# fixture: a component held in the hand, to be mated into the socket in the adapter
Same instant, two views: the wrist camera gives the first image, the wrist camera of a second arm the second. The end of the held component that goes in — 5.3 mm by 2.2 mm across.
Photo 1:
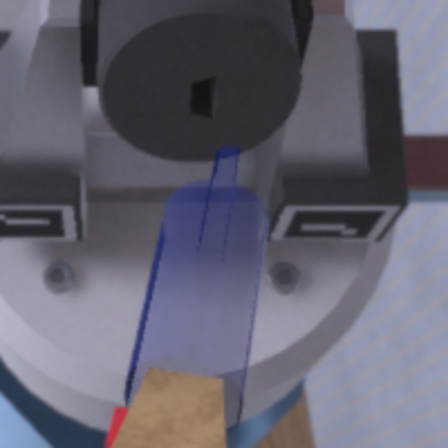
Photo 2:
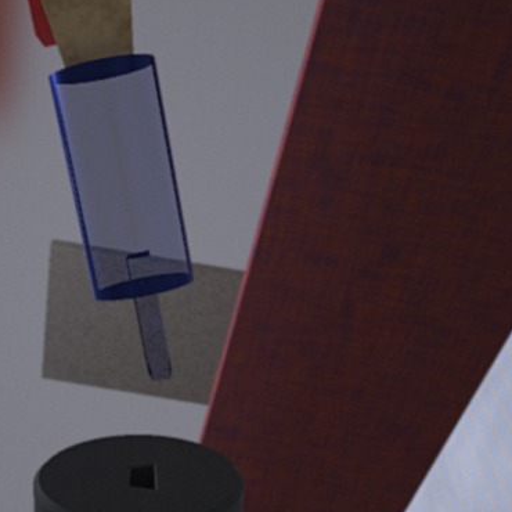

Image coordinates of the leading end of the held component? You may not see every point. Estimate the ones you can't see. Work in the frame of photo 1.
(227, 160)

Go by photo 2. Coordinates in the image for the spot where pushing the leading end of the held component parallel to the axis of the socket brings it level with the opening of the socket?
(160, 471)

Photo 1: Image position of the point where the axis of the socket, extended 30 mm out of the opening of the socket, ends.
(220, 327)

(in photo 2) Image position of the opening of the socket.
(142, 476)

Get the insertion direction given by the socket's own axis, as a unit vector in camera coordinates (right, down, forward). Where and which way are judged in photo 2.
[0.00, 0.98, 0.22]

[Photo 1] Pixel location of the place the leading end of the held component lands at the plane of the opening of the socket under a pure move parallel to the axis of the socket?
(220, 91)

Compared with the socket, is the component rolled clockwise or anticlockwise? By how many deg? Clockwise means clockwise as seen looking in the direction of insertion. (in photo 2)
0°

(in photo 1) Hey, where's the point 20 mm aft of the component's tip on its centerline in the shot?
(198, 317)

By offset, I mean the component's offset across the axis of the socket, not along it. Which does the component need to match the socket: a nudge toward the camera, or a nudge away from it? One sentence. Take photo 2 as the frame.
It needs a nudge toward the camera.

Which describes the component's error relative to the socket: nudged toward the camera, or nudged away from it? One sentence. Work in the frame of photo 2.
It's nudged away from the camera.

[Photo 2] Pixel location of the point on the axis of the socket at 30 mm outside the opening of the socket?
(143, 167)

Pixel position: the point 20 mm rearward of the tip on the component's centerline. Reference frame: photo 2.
(121, 169)

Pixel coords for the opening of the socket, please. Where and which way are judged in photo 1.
(202, 98)

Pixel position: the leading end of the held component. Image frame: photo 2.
(161, 374)

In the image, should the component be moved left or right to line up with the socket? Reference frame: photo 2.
Left

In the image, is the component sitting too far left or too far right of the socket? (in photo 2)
Right

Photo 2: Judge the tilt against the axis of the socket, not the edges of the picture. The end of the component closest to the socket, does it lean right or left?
It leans right.

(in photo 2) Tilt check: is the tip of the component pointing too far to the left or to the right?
right

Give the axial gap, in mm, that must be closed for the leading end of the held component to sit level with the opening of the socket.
10.2 mm

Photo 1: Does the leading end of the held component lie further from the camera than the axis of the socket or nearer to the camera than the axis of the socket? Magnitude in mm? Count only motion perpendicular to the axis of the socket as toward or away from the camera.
0.8 mm nearer

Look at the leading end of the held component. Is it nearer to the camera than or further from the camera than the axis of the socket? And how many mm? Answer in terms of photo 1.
0.8 mm nearer
